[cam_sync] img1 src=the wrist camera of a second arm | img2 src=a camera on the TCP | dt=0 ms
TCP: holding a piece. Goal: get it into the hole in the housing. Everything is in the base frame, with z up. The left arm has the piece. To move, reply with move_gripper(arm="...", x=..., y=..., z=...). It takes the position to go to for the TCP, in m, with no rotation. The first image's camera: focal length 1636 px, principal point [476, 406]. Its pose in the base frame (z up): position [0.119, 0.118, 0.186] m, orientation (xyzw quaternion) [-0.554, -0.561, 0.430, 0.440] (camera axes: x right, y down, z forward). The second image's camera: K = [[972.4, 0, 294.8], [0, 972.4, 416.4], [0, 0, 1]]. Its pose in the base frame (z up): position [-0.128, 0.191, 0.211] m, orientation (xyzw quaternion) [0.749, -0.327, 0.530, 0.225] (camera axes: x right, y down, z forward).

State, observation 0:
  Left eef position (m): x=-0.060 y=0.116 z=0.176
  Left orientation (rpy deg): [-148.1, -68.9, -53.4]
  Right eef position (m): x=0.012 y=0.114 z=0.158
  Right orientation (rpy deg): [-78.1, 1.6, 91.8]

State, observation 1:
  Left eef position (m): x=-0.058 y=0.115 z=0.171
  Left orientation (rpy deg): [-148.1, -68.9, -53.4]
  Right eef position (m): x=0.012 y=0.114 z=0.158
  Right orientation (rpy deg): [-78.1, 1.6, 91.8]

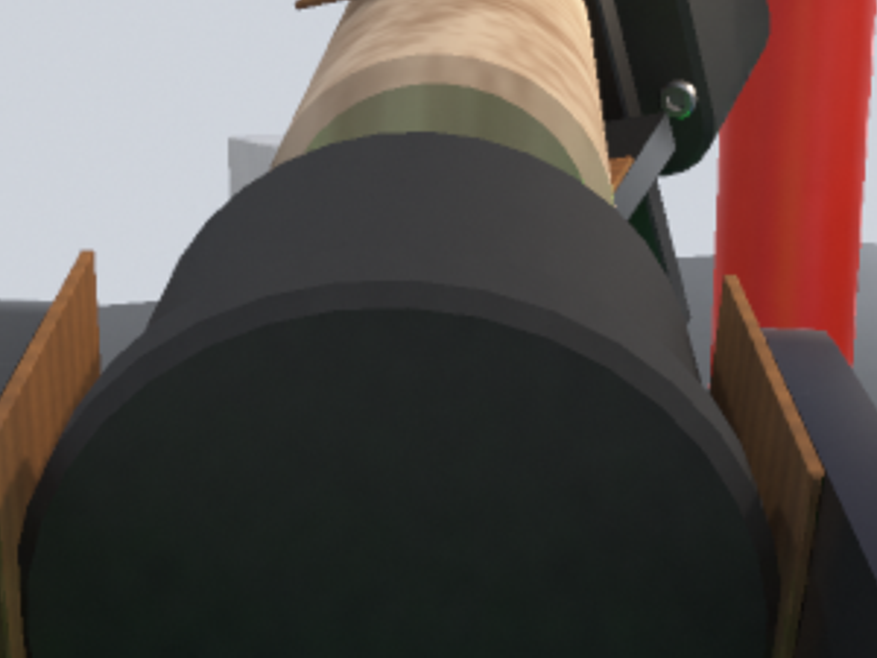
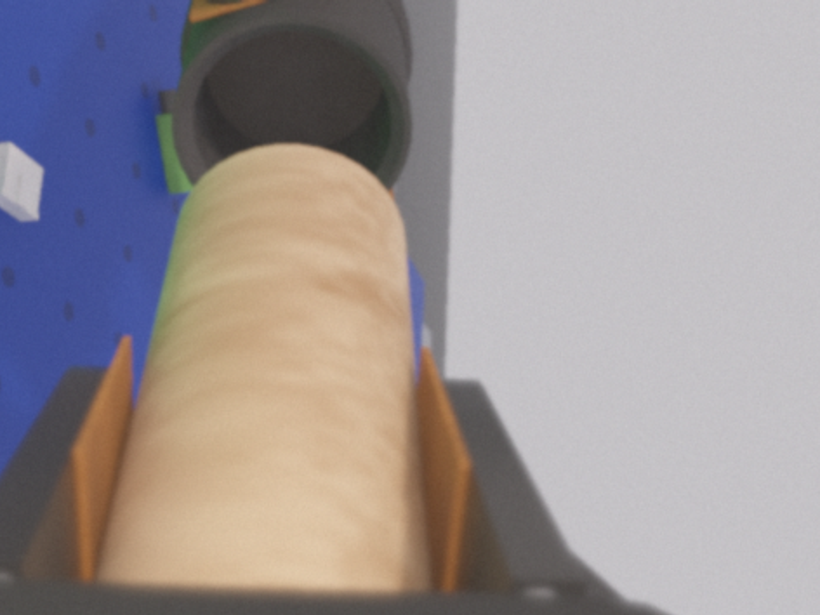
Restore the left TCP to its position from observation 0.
move_gripper(arm="left", x=-0.060, y=0.116, z=0.176)
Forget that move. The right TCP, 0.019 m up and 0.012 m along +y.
move_gripper(arm="right", x=0.012, y=0.126, z=0.177)
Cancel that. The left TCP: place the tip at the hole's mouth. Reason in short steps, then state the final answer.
Now at x=-0.058 y=0.115 z=0.171
Move by x=0.029 y=0.000 z=-0.007
x: -0.058 + 0.029 = -0.029
y: 0.115 + 0.000 = 0.115
z: 0.171 - 0.007 = 0.164
Answer: move_gripper(arm="left", x=-0.029, y=0.115, z=0.164)
